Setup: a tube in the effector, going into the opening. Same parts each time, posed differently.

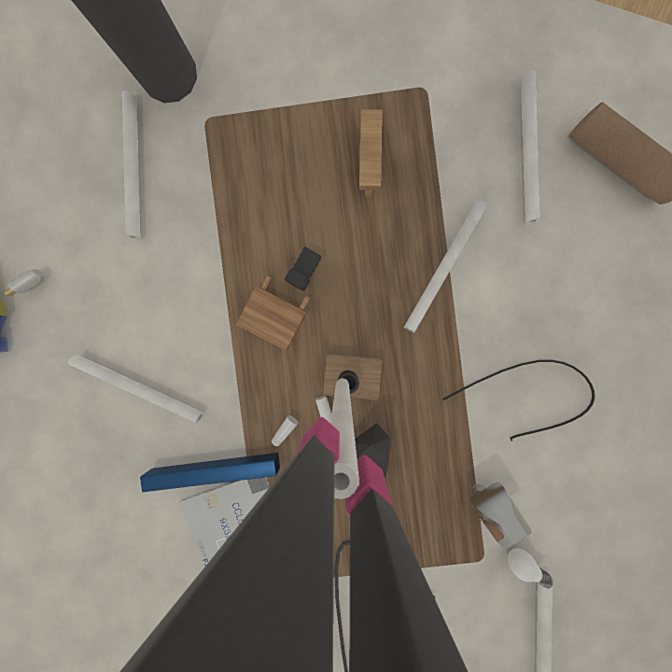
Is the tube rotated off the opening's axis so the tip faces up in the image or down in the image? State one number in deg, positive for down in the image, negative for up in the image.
0
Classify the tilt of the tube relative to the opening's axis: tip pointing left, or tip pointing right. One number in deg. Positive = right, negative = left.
0
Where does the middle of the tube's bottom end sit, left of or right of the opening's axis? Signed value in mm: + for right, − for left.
-5.0
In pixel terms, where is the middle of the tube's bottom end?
[342, 384]
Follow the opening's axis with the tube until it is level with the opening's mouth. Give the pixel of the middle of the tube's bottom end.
[342, 384]

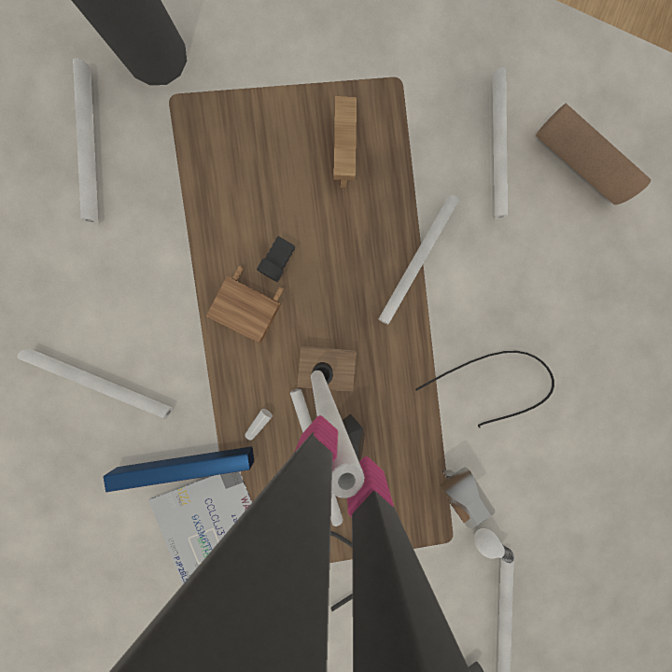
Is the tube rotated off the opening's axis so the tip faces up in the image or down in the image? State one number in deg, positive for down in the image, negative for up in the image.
-2
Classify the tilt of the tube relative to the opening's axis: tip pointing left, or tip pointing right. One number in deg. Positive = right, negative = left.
-6
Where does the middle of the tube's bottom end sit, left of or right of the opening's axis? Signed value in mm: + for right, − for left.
-4.1
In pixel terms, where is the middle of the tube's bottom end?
[317, 376]
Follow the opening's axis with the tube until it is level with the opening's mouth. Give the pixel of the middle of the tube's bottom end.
[317, 376]

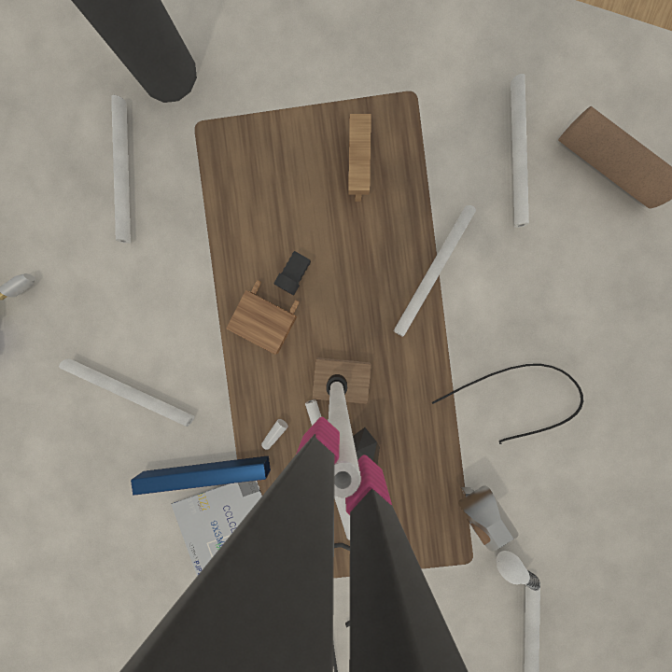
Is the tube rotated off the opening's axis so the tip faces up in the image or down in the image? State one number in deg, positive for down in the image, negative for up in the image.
+2
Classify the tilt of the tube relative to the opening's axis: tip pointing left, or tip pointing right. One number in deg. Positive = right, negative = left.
-2
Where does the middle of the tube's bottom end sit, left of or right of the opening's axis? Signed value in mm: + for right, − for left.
0.0
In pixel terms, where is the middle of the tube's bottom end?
[336, 388]
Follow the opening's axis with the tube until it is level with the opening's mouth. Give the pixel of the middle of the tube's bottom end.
[336, 387]

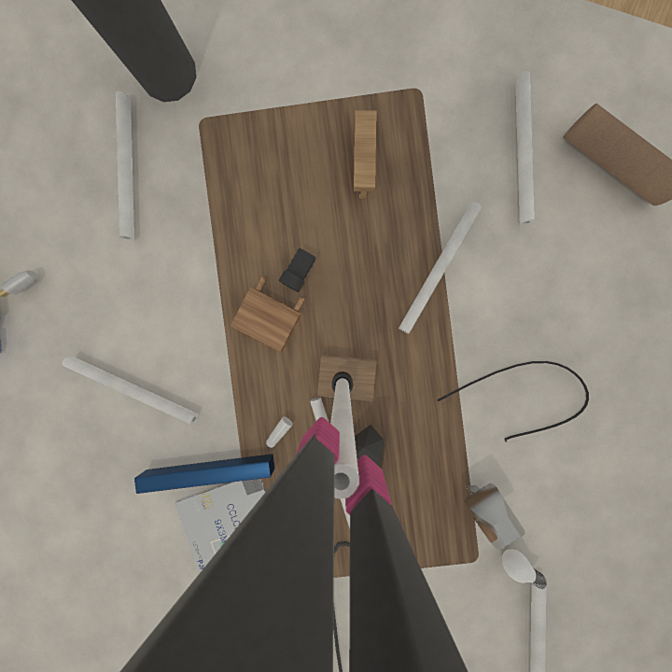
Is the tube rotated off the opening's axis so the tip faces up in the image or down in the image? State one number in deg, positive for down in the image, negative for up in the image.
0
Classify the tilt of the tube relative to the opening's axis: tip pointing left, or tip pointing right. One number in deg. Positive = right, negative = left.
0
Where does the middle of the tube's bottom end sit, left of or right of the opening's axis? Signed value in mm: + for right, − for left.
0.0
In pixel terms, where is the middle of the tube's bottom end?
[342, 384]
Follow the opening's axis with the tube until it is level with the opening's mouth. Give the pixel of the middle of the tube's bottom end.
[342, 384]

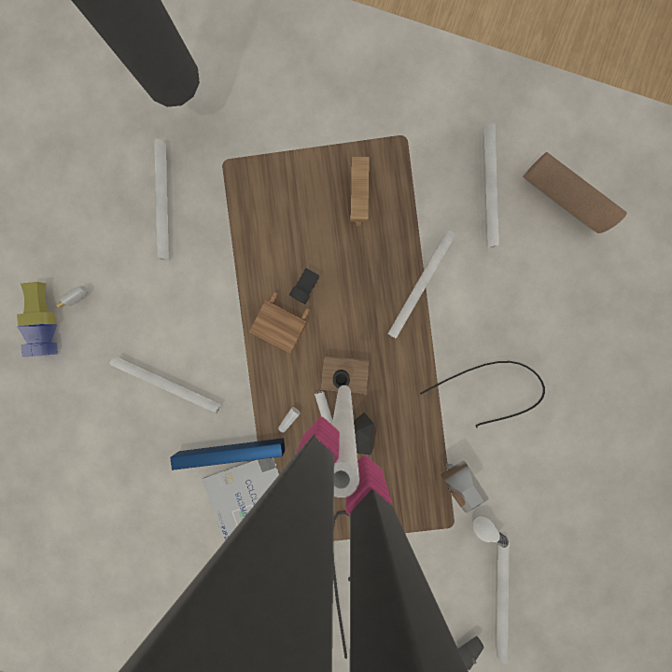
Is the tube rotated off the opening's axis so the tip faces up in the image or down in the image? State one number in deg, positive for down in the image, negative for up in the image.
+3
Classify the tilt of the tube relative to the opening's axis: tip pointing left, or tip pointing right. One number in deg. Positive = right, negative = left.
+1
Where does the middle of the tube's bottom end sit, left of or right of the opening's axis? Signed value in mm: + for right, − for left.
+3.0
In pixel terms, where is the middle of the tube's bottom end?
[344, 391]
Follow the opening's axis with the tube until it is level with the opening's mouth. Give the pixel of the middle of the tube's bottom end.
[344, 380]

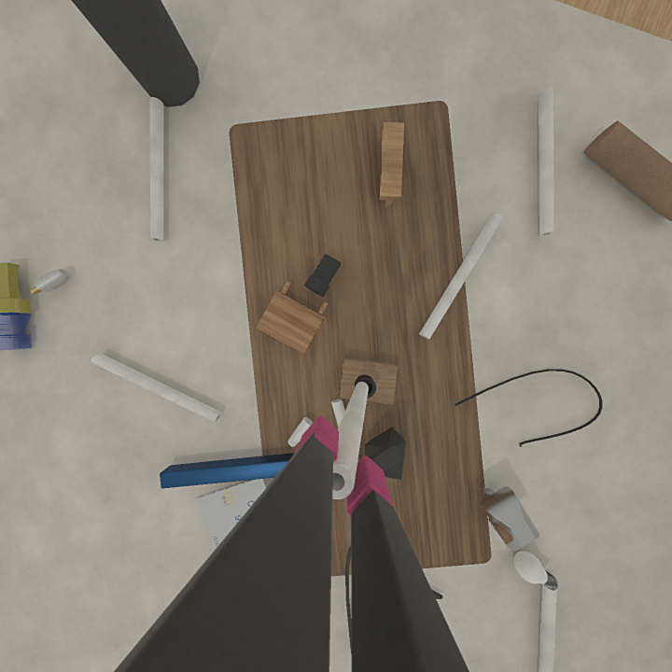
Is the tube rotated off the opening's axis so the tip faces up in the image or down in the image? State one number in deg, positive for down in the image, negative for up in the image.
+1
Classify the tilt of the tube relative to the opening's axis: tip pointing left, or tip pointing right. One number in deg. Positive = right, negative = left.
+8
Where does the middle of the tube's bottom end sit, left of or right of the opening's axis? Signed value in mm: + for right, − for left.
-4.0
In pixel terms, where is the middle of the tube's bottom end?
[361, 388]
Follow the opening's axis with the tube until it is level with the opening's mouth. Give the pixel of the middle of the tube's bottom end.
[361, 386]

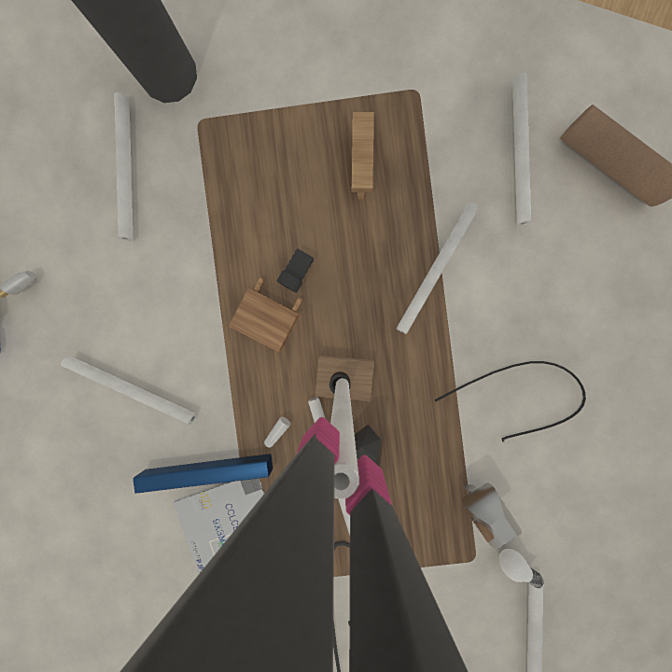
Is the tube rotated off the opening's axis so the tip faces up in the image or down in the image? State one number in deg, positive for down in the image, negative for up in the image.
0
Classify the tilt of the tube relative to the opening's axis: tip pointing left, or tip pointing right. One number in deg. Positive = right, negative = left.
0
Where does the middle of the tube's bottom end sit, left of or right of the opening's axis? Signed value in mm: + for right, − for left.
+2.1
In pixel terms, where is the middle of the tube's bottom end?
[342, 384]
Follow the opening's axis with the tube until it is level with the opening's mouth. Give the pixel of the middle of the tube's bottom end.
[342, 384]

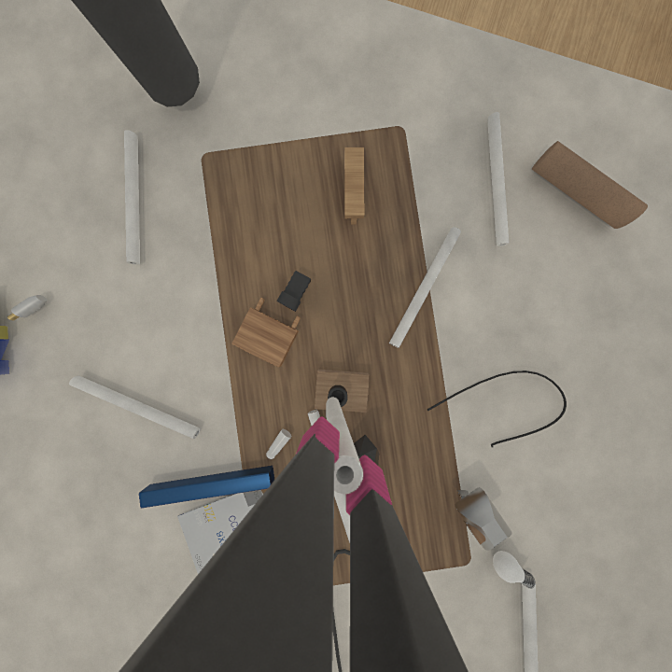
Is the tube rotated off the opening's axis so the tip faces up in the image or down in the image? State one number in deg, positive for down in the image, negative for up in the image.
+6
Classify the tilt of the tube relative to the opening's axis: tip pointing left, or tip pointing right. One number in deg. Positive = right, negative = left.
-3
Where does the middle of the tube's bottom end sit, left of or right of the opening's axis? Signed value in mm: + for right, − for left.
-4.1
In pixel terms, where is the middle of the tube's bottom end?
[332, 403]
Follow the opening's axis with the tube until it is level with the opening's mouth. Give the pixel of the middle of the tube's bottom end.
[333, 399]
